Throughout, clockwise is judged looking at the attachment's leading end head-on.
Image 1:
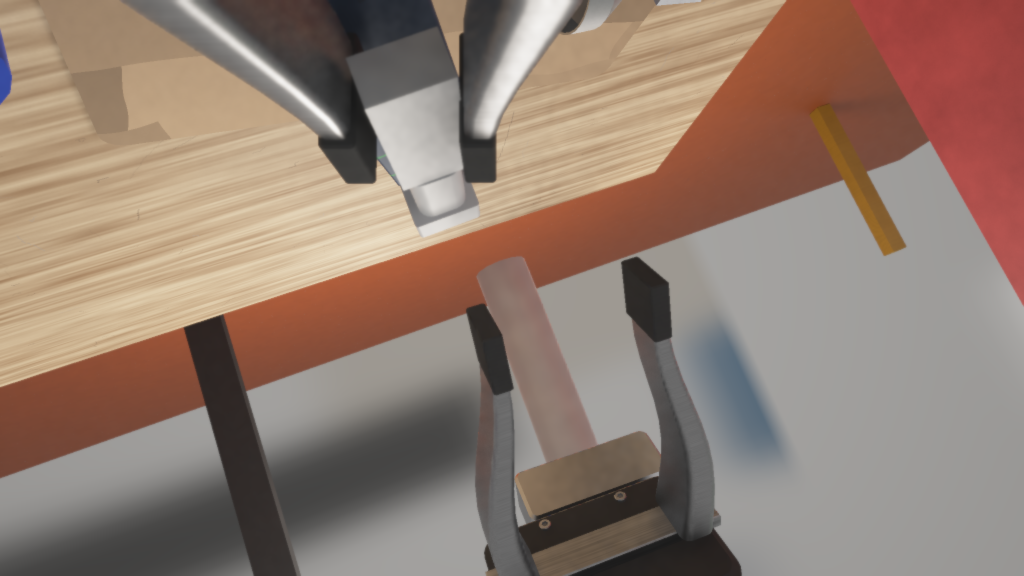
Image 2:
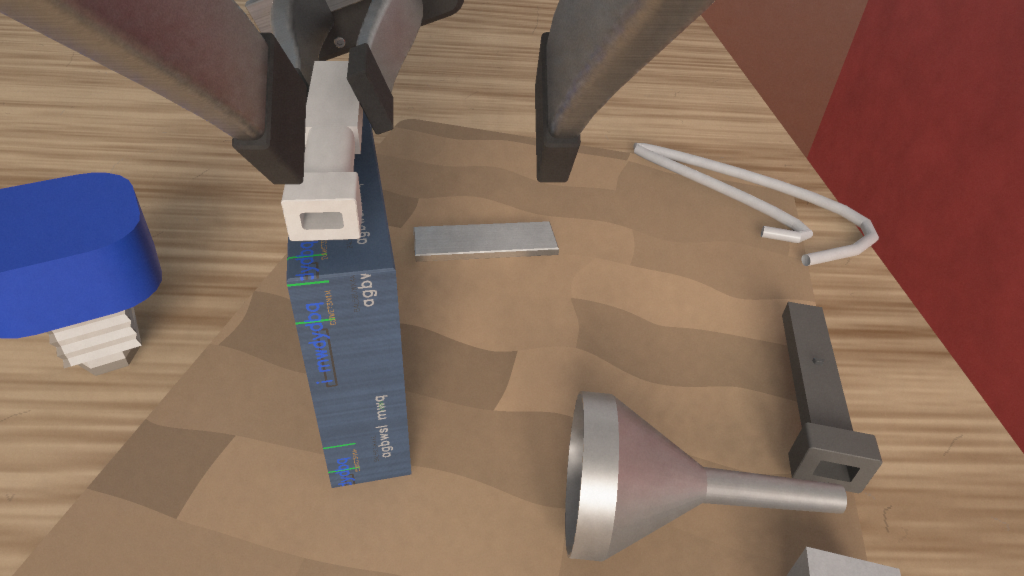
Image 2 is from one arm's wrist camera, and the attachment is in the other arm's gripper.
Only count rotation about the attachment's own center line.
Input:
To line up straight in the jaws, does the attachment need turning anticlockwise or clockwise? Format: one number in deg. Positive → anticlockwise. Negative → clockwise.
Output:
20

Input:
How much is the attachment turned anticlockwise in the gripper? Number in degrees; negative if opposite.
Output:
-20
